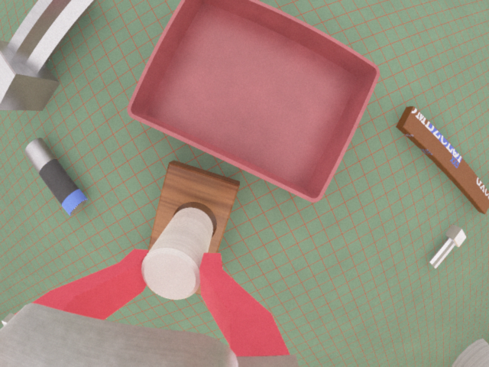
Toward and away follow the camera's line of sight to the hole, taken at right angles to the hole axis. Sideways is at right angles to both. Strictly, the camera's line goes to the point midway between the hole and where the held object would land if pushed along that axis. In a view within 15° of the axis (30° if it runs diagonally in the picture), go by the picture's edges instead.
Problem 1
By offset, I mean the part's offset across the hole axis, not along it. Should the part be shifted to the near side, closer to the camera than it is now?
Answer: No
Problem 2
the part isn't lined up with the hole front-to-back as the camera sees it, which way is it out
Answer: forward, toward the camera
